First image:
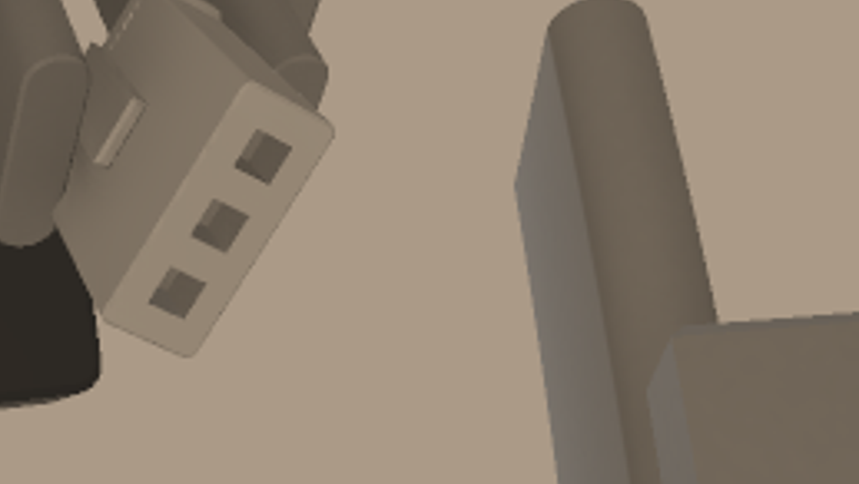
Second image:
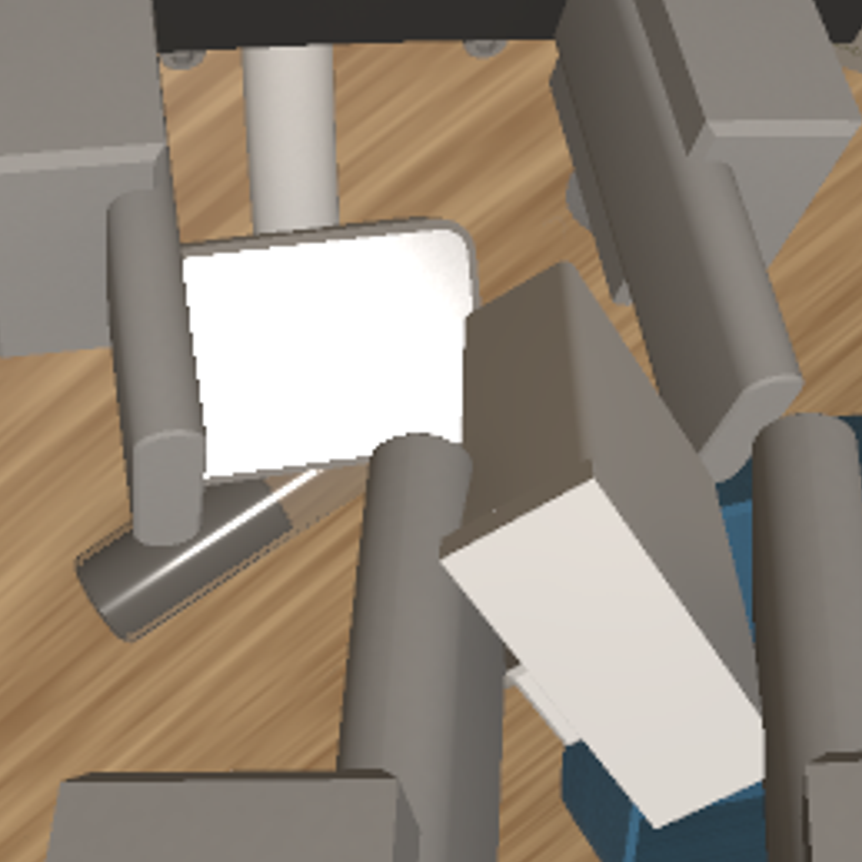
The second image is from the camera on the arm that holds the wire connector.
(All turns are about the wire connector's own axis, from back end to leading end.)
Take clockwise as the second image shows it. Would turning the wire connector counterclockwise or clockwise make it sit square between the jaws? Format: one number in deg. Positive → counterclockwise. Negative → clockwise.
-26
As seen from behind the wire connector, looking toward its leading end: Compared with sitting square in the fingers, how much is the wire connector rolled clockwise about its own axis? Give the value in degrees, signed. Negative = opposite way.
-26
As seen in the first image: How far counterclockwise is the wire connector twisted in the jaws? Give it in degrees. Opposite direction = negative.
-26
